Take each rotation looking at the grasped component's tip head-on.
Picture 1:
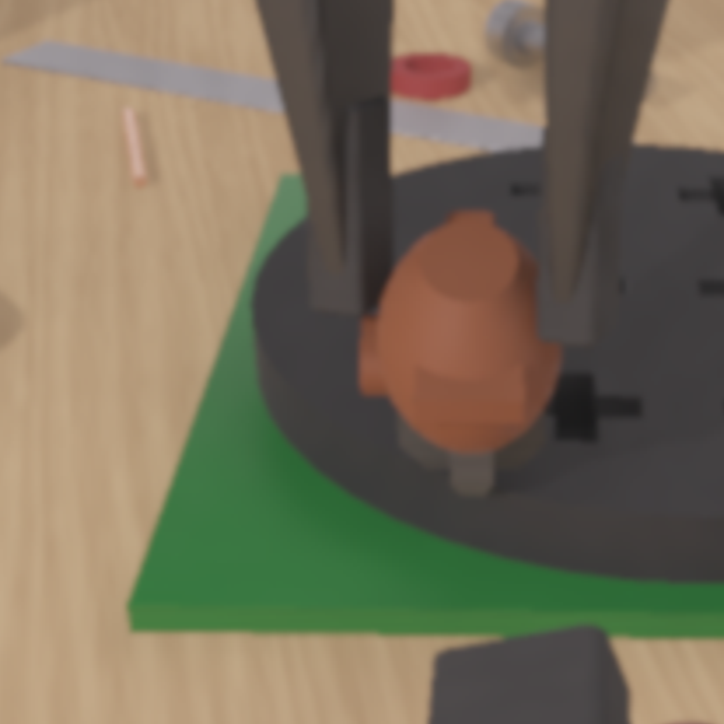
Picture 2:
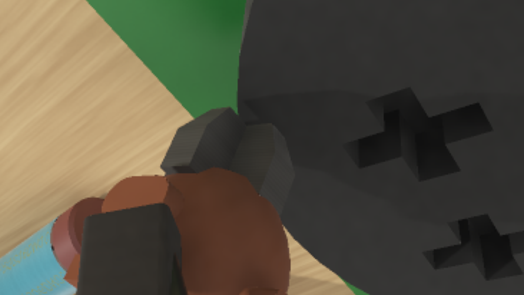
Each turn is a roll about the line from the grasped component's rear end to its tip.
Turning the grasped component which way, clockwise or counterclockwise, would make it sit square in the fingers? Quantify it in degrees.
counterclockwise, 20°
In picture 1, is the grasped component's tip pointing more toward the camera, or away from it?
away
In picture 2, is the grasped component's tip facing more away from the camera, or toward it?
away
